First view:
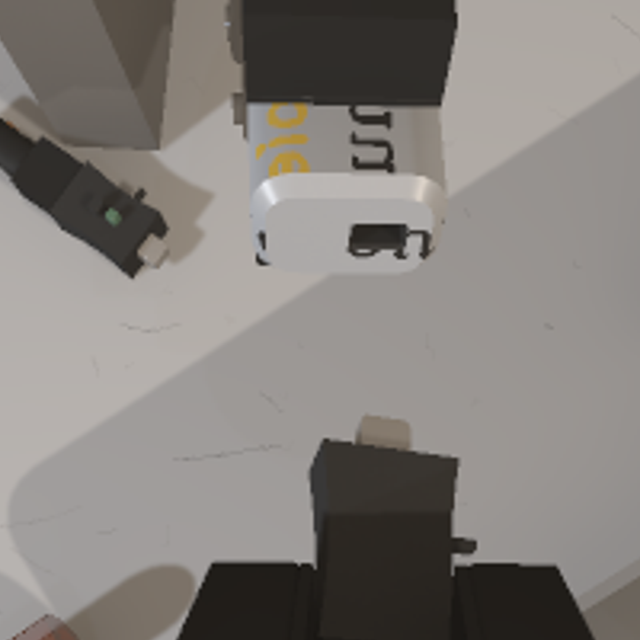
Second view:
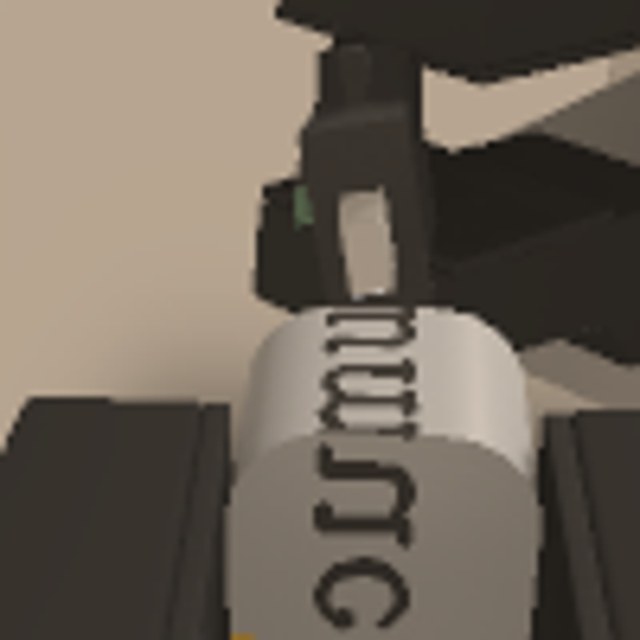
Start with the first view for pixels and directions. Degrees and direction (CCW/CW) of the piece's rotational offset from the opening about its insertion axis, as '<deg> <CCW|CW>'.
11 CW

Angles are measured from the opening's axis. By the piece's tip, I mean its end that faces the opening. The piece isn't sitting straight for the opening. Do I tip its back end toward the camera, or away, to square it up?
Away

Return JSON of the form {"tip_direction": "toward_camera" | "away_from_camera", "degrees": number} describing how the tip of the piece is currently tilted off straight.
{"tip_direction": "away_from_camera", "degrees": 2}

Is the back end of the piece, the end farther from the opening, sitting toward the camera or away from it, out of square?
Toward the camera

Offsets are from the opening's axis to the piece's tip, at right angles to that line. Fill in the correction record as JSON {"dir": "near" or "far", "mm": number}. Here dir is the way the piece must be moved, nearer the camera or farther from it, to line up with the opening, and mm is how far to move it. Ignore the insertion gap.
{"dir": "near", "mm": 1.6}

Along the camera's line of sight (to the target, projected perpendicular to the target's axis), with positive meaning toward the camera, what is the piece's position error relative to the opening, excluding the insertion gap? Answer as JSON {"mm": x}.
{"mm": -1.6}

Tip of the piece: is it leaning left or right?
Right.

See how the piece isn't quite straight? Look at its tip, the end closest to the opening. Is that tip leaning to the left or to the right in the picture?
Right

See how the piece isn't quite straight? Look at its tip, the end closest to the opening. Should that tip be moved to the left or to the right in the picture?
Left

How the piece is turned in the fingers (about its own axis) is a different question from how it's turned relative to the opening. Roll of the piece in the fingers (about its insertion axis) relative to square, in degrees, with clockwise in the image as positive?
15°

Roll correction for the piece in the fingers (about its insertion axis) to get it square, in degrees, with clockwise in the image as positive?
-15°

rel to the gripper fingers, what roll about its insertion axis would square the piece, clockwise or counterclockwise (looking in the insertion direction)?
counterclockwise

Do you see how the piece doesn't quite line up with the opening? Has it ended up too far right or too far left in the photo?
It's ended up too far left.
